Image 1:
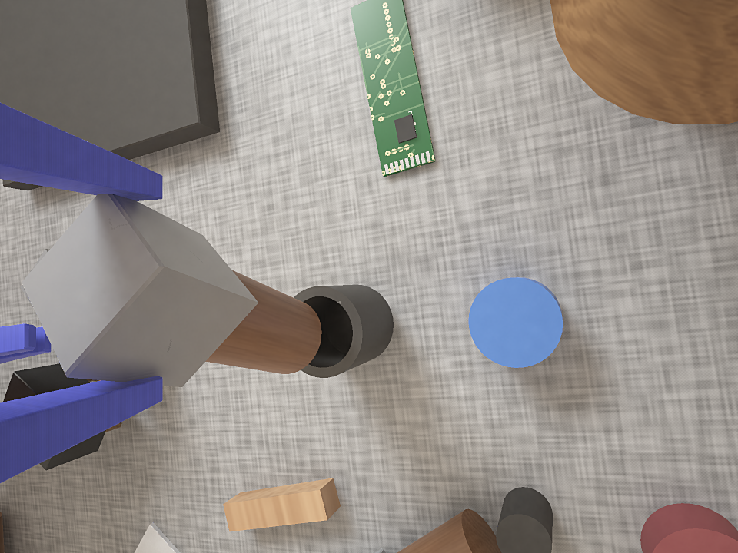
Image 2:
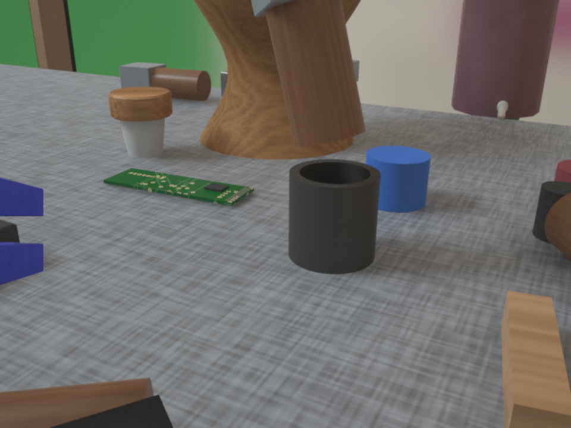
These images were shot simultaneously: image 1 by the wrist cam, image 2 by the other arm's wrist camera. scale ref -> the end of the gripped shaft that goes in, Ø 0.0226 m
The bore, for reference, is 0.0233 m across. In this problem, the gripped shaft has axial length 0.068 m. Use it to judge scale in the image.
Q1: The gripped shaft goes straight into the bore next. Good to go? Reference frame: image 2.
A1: No. Swing the gripped shaft's tail end 13.8° to the right and 7.9° nearer to the camera, pivoting on its leading end. Shift the gripped shaft 2.0 mm to the right and 3.7 mm further from the camera. Then guide it straight in.
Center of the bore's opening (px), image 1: (320, 331)
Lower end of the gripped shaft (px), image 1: (288, 336)
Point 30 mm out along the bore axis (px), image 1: (266, 344)
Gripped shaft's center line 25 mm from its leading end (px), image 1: (237, 320)
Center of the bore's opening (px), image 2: (334, 172)
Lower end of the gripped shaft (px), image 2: (329, 137)
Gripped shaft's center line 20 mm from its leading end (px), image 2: (316, 73)
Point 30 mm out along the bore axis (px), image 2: (338, 79)
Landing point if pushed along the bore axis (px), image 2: (328, 175)
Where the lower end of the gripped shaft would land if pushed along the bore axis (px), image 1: (308, 331)

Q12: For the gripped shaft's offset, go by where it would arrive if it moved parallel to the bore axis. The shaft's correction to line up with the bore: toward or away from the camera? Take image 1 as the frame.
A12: Toward

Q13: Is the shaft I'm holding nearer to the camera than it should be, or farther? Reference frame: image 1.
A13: It's farther than it should be.
